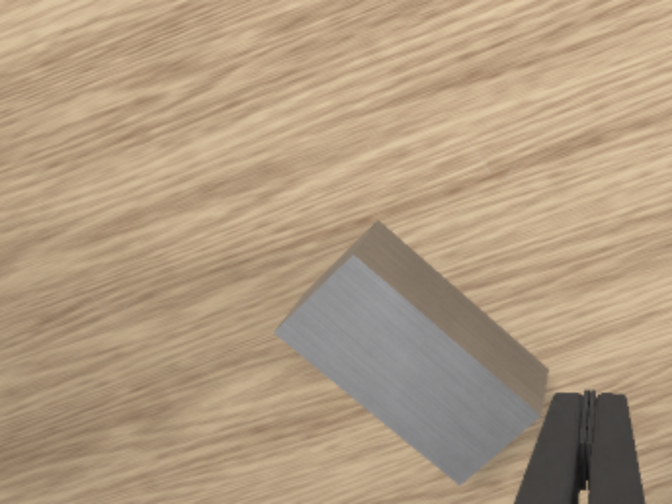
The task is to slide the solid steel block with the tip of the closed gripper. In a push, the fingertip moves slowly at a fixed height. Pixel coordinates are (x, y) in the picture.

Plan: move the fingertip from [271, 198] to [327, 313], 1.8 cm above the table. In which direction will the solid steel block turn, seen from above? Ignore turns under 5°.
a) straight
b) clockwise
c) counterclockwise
c
